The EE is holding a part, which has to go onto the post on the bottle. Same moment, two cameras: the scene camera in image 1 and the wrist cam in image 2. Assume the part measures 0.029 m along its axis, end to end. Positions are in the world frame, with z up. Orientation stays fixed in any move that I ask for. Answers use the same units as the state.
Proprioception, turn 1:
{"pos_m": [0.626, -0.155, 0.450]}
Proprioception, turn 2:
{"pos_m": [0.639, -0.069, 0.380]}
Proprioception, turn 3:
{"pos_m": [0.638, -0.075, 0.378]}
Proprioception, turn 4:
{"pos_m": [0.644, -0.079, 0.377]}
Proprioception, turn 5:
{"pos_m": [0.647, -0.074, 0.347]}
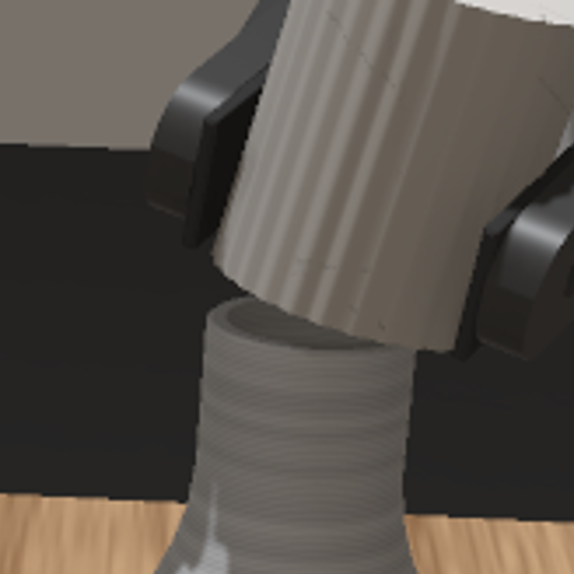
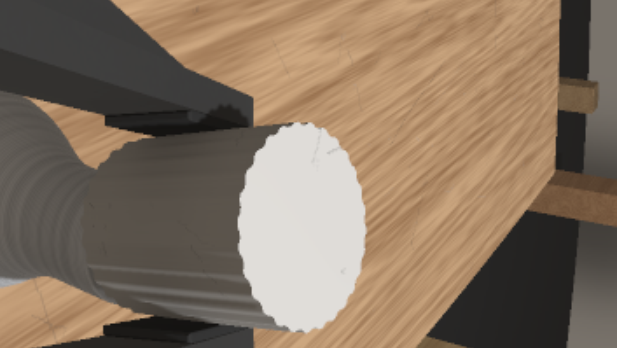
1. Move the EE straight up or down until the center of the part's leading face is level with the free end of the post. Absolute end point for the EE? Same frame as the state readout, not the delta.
[0.647, -0.074, 0.344]
